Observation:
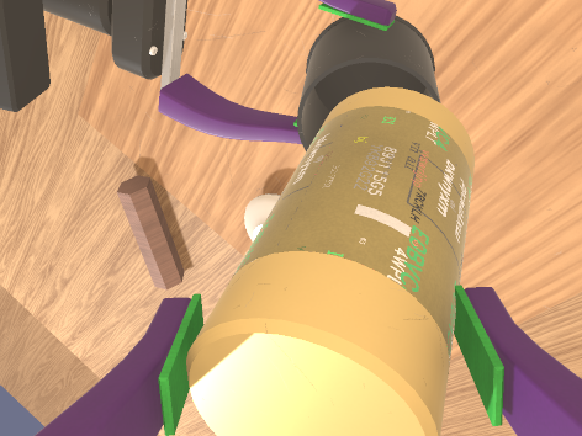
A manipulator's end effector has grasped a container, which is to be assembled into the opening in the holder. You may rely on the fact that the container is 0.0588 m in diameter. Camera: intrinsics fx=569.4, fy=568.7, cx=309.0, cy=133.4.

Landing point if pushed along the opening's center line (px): (391, 111)
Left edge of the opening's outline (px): (301, 127)
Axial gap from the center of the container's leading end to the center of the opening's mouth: 35 mm
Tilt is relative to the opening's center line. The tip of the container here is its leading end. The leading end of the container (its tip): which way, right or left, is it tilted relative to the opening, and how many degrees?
Right, 12°
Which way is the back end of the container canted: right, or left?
It's canted left.
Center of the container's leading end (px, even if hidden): (394, 155)
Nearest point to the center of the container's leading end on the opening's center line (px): (368, 169)
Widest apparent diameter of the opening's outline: 137 px
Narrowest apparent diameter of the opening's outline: 118 px
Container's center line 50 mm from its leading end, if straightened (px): (400, 243)
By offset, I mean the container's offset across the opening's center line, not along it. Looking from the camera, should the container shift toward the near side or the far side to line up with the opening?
Far side
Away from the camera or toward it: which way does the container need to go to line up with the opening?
away
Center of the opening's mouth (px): (369, 125)
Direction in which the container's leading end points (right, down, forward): [0.30, -0.50, 0.81]
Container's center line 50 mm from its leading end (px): (364, 240)
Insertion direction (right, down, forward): [0.09, -0.51, 0.86]
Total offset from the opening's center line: 12 mm
